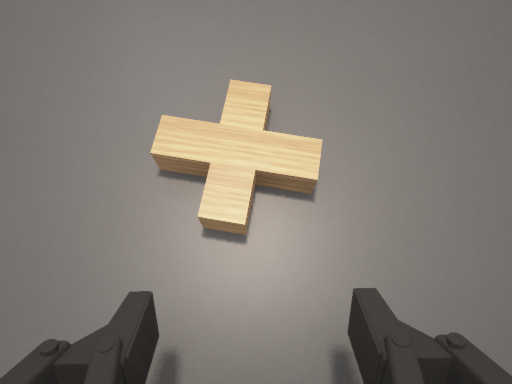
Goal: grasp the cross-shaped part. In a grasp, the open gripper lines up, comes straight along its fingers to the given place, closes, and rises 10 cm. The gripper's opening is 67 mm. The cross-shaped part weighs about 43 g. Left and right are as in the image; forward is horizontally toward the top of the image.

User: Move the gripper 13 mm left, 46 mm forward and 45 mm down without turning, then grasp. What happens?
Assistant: It's held firmly, and lifts cleanly.
